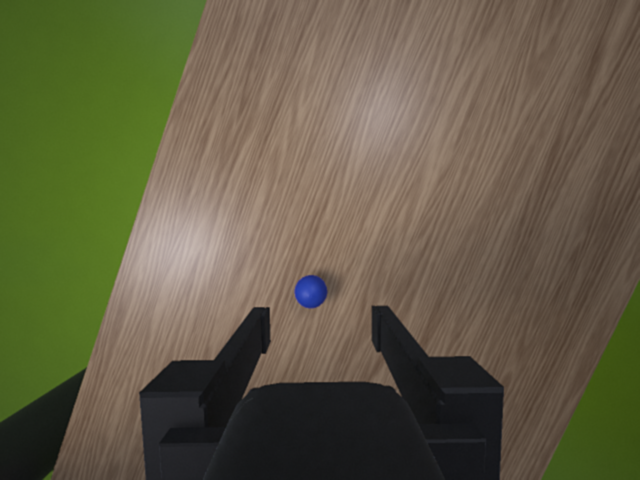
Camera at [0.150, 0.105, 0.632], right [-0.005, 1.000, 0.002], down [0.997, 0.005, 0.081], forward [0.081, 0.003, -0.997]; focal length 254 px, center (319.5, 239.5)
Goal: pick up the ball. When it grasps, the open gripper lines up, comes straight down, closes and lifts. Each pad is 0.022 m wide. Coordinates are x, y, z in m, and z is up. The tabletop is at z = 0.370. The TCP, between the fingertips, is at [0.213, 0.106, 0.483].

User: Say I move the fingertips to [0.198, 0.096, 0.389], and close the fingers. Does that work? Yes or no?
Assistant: No
